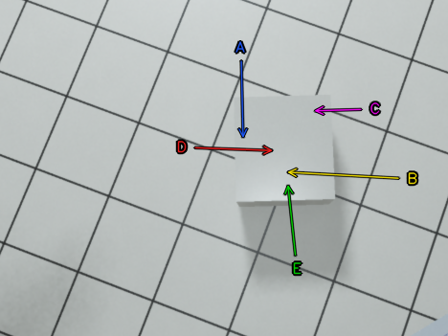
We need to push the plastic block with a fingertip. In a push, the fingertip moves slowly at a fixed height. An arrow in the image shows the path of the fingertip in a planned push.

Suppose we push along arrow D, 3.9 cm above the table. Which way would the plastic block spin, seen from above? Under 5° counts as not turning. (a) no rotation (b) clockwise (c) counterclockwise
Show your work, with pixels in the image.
The push goes from (195, 147) to (271, 150).
In the image, it goes mostly right.
The center of mass is at (283, 153).
The push's line passes through the center of mass.
Pushing right, through the center of mass, slides it with almost no turn.
Answer: a
